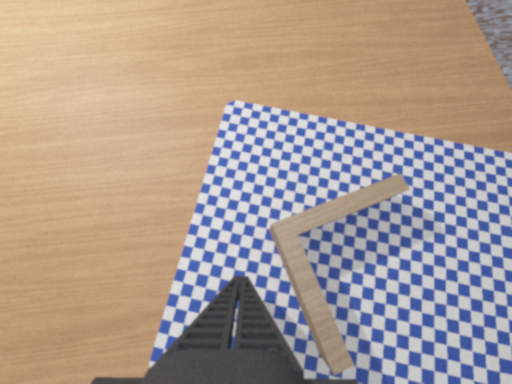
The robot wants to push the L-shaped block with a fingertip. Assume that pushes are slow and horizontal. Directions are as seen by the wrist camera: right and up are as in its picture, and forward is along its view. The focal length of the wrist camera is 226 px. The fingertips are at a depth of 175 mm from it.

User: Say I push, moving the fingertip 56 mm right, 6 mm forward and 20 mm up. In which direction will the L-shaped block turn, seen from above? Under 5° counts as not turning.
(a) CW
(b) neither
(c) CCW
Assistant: b

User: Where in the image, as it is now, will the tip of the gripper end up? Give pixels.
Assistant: [311, 251]

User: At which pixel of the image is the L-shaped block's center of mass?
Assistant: [323, 245]

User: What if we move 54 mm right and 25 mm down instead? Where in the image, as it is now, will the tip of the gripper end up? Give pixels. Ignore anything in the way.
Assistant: [310, 312]

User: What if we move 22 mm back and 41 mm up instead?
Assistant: [238, 232]

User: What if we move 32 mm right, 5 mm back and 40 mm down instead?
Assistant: [282, 335]
